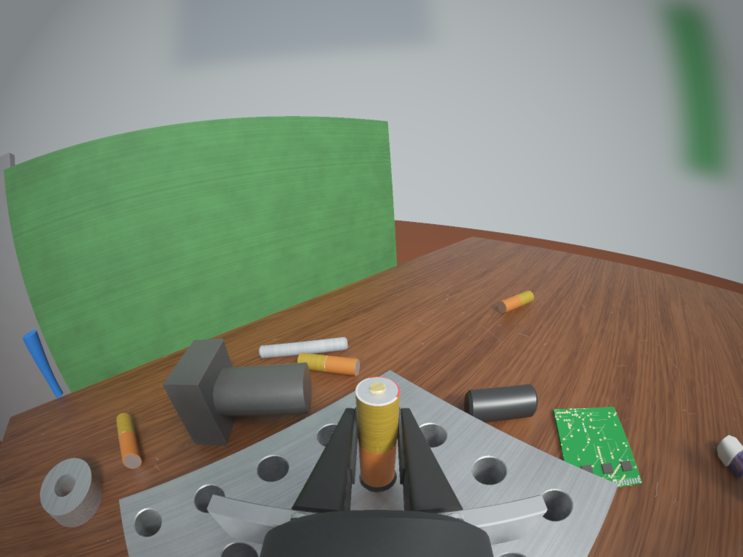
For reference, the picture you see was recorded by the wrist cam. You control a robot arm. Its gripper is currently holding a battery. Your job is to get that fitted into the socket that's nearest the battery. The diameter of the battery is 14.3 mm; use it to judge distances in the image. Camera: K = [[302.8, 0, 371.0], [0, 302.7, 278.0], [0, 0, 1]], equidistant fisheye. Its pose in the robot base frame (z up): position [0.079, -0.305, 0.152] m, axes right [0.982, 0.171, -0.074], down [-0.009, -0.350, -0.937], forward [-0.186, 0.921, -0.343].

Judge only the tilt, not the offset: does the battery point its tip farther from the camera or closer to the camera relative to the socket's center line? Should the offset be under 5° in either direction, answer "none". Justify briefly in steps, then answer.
Tip at (377, 474)
50 mm back along its center line: (377, 389)
If it were straight, that would be at (367, 389)
The difference has a component of 0.6 px closer to the camera
At about 2.02 px/mm, that's 0.6 / 2.02 = 0.3 mm
Its rear end leans asin(0.3 / 50) = 0° that way
So: none
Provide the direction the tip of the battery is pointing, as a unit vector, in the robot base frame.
[-0.06, -0.01, -1.00]
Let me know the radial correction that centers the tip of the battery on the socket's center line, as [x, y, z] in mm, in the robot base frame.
[0.1, -0.1, 0.0]
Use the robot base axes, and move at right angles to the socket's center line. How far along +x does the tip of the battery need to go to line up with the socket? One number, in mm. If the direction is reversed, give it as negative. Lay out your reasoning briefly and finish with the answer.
Move right ≈ 0.1 mm, along [0.97, 0.25, 0.00]
Move farther from the camera ≈ -0.1 mm, along [-0.25, 0.97, 0.00]
x: 0.1 × 0.97 + -0.1 × -0.25 = 0.1 mm
So: 0.1
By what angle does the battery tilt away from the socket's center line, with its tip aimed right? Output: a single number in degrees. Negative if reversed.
-4
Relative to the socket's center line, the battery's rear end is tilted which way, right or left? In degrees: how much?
Right, 4°
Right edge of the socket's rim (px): (395, 474)
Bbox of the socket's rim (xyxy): [360, 463, 395, 491]
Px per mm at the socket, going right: 2.3
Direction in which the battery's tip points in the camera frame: [0.01, 0.94, 0.34]
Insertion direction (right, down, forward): [0.07, 0.94, 0.34]
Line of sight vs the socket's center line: 32°
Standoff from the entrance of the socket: 2.3 mm
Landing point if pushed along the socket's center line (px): (377, 476)
